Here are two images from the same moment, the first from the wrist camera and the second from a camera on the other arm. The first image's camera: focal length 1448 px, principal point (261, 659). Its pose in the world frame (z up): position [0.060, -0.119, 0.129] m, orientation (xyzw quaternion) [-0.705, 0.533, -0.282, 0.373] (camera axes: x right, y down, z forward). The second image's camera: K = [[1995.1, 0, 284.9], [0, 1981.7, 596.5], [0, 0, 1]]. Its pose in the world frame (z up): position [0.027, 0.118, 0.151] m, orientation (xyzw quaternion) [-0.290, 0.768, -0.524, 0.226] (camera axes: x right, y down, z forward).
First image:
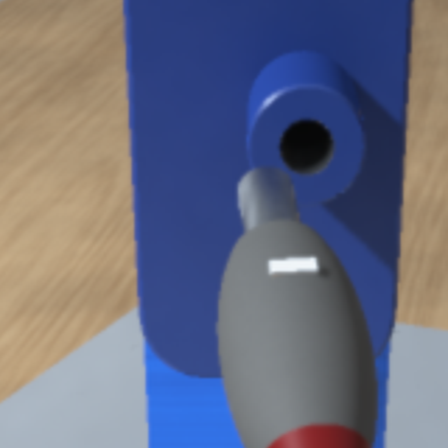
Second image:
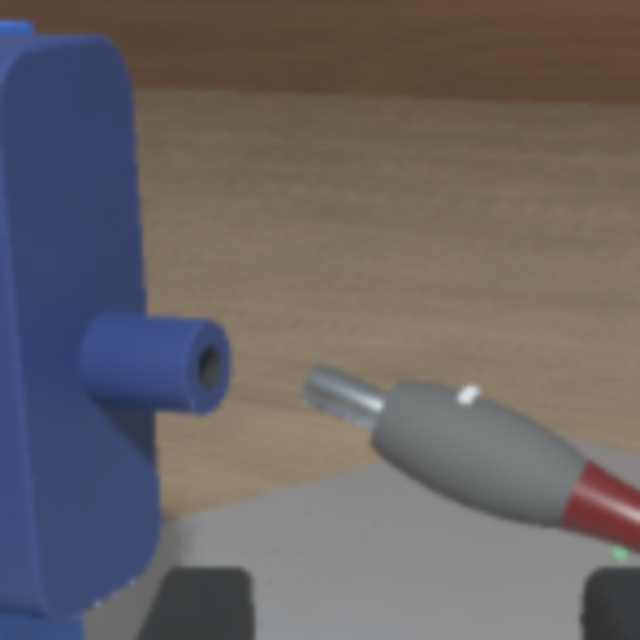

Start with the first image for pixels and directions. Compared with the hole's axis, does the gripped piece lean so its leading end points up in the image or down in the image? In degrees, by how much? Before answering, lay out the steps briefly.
Leading end at (265, 188)
30 mm back along its center line: (302, 390)
If it were straight, that would be at (266, 288)
The difference has a component of 111.4 px down in the image
At about 10.42 px/mm, that's 111.4 / 10.42 = 10.7 mm
Its back end leans asin(10.7 / 30) = 21° that way, so its leading end points up in the image
Answer: Up, 21°
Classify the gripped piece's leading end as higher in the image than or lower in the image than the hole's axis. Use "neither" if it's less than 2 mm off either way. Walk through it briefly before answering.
Leading end at (265, 188), hole at (306, 147)
Gap along the axis ≈ 18.7 mm
Pushed straight in, it lands at (264, 141)
Its miss has a component of 5.7 px up in the image
Scale that way ≈ 8.82 px/mm
Offset = 5.7 / 8.82 = 0.6 mm
Answer: neither
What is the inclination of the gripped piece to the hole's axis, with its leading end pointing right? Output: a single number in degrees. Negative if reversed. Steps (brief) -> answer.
Leading end at (265, 188)
30 mm back along its center line: (302, 390)
If it were straight, that would be at (266, 288)
The difference has a component of 37.7 px right
At about 10.96 px/mm, that's 37.7 / 10.96 = 3.4 mm
Its back end leans asin(3.4 / 30) = 7° that way, so its leading end points left
Answer: -7
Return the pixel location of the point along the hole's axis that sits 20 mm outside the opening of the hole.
(311, 198)
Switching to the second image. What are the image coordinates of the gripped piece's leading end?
(310, 381)
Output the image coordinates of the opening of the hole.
(209, 367)
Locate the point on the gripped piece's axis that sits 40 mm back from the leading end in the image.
(578, 497)
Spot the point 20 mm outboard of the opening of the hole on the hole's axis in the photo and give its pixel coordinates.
(334, 378)
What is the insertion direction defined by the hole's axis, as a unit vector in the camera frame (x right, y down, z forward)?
[-0.89, -0.12, 0.44]
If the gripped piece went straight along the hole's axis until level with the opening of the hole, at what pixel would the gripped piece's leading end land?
(192, 371)
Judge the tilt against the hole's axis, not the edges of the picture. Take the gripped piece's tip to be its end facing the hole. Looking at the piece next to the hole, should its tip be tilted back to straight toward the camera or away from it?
Its tip should be tilted back away from the camera.
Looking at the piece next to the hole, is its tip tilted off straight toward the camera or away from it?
Its tip is tilted off toward the camera.
